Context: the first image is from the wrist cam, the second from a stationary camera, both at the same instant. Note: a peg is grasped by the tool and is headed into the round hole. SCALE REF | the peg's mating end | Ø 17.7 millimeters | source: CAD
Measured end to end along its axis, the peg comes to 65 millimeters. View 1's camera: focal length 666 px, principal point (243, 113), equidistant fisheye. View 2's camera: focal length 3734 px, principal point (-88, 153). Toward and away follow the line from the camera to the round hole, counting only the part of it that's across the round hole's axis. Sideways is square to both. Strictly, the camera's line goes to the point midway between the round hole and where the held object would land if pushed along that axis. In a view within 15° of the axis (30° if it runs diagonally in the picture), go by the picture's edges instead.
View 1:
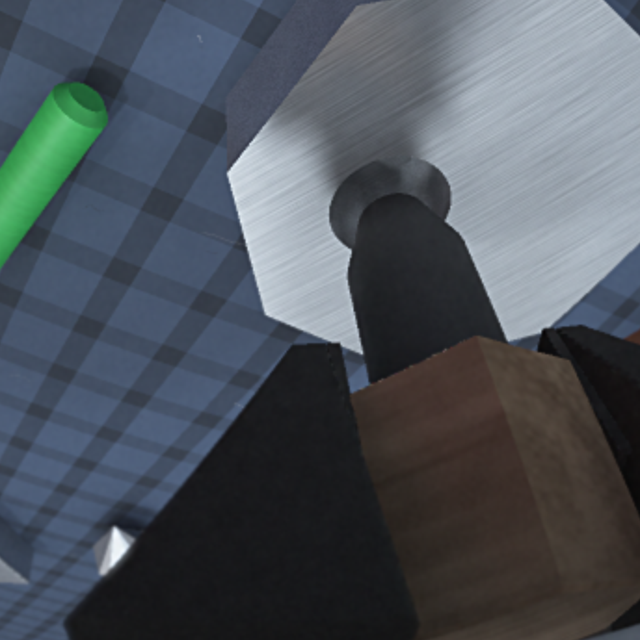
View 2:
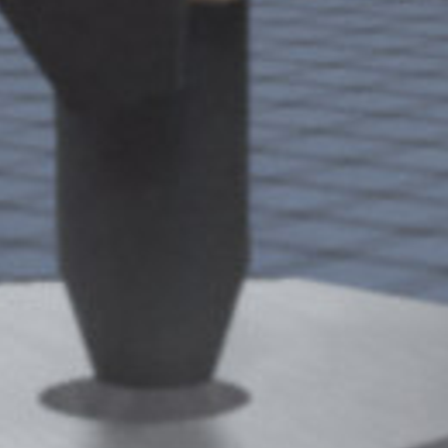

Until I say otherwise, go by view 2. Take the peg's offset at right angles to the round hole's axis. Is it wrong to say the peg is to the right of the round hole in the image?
No

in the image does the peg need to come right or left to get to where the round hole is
left
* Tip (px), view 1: (393, 222)
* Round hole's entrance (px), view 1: (391, 209)
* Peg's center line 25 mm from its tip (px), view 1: (432, 343)
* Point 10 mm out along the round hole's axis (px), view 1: (405, 250)
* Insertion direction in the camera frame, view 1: [-0.03, -0.49, 0.87]
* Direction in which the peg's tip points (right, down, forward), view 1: [-0.03, -0.49, 0.87]
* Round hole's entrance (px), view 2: (144, 397)
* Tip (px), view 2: (154, 375)
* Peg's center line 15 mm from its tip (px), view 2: (152, 215)
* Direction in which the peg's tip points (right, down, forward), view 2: [0.02, 0.98, 0.17]
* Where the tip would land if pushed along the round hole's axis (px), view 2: (154, 397)
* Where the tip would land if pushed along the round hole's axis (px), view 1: (390, 214)
